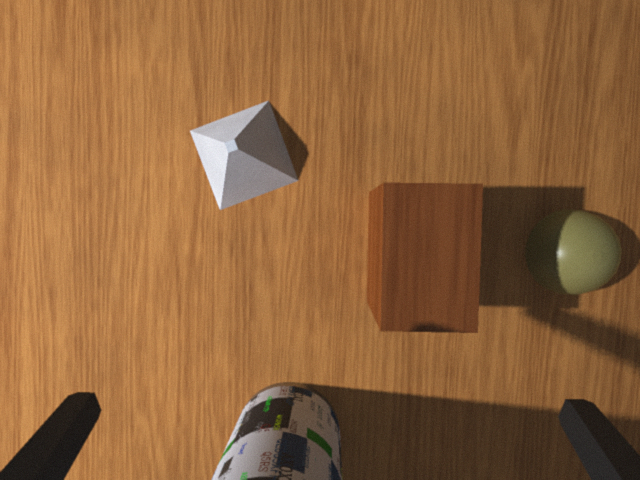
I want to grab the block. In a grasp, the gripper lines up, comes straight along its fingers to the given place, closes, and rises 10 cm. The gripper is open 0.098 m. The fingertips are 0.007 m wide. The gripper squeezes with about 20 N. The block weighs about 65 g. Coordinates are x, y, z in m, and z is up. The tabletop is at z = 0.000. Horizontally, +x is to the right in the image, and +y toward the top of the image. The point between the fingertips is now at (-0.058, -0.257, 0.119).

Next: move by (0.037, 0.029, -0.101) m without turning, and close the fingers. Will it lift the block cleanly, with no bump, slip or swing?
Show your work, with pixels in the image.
Open fingertips: (302, 240) and (517, 241)
Their height above the table: 0.019 m
Way in: clear.
The fingers overlap it by 0.040 m from their tips.
Width at the pads: 0.035 m
Once gripped, the pads press on it head-on.
Weight: about 65 g
Center of mass: (415, 252)
The pads can hold that.
Answer: Yes.
